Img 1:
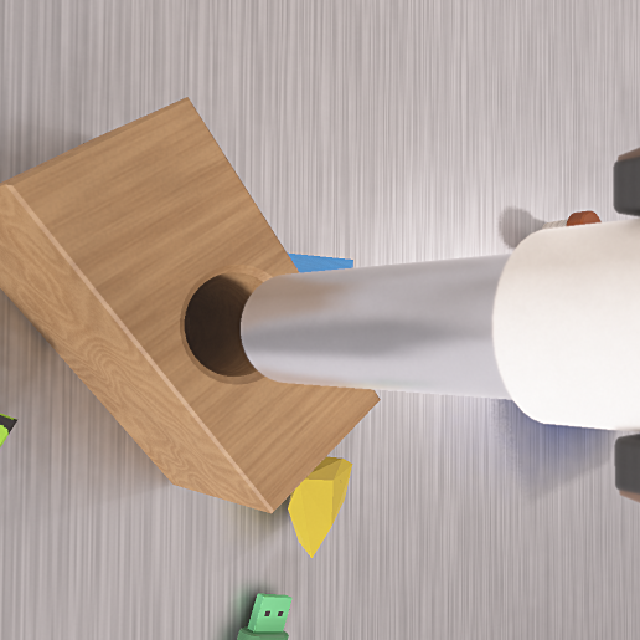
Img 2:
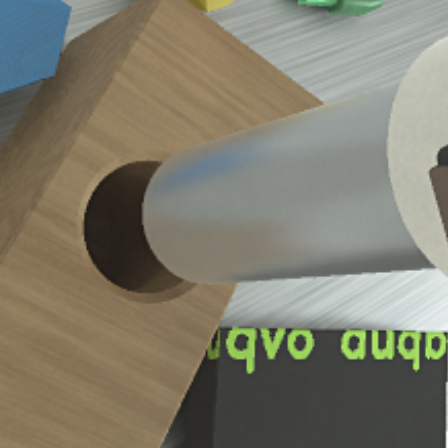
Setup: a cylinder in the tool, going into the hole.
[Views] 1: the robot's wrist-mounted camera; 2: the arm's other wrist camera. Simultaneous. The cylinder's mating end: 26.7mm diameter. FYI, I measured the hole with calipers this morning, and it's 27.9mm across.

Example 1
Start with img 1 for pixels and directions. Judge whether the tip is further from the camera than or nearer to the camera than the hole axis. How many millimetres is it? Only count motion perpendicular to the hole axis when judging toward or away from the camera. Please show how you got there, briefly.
Img 1: tip at [287, 328], hole at [241, 324]
Img 2: tip at [204, 214], hole at [153, 225]
Let g be the gap along the axis, d the offset away from img 1's camera, and s the offset downward in img 1
s ≈ 1.2 mm
In img 1 it looks 10.5 mm out along the axis: 0.48 g + 0.88 d - 0.01 s = 10.5
In img 2 it looks 9.7 mm out along the axis: 0.4 g - 0.25 d + 0.88 s = 9.7
Solving: g = 21.7 mm, d = 0.1 mm
Final answer: further, 0.1 mm

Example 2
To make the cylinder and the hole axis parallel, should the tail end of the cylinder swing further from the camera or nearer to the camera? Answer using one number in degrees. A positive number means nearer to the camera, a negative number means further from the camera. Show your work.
If it were straight, the cylinder would be seen about 32° from end-on
It's seen about 33° from end-on
Its tail end leans 33 - 32 = 1° further from the camera, so its tip points nearer to the camera
Final answer: 1
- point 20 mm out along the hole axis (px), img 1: [282, 323]
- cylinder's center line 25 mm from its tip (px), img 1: [350, 327]
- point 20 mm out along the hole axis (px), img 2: [196, 219]
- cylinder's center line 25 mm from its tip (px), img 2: [269, 202]
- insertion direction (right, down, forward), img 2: [-0.65, 0.14, 0.75]
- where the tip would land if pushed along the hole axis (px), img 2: [157, 222]
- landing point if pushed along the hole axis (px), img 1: [241, 328]
